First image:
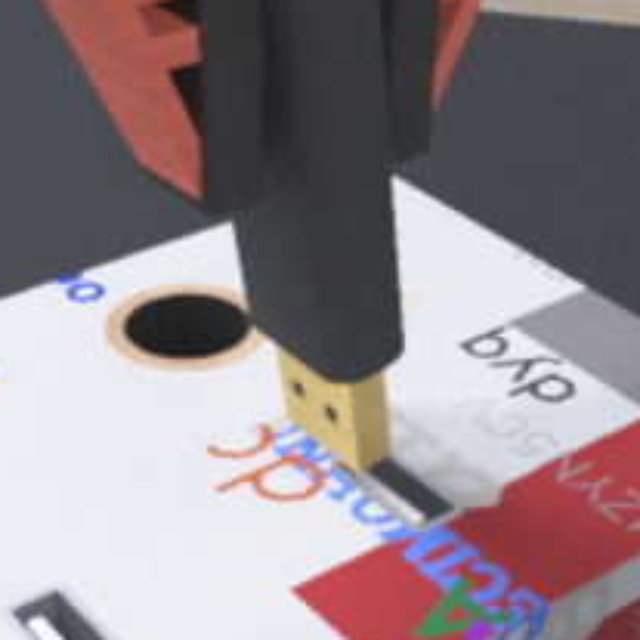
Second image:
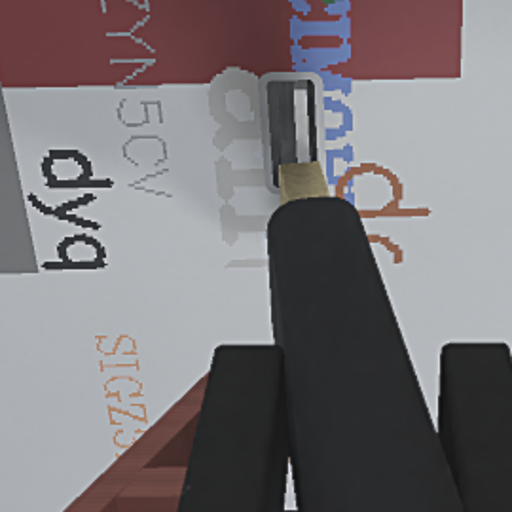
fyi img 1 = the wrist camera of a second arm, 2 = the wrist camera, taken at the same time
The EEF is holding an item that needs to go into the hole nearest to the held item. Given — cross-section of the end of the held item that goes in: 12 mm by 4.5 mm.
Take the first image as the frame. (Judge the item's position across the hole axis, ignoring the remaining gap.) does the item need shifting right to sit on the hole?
yes
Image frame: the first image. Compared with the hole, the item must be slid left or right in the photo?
Right
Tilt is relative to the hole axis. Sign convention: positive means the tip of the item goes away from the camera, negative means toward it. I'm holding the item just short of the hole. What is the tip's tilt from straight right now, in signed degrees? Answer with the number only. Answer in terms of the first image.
6
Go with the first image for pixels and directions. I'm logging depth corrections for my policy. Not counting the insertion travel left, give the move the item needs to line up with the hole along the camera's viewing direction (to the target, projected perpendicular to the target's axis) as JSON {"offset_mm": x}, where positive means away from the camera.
{"offset_mm": -6.2}
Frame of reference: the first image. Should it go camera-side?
Yes.
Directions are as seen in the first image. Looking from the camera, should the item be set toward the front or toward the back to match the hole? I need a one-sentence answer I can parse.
It should be set toward the front.
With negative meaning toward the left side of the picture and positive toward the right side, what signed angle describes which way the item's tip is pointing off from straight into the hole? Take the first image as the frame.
+7°
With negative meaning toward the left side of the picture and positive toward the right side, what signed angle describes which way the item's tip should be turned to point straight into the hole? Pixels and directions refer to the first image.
-7°
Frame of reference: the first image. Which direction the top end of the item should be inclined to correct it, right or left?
It should be inclined to the right.
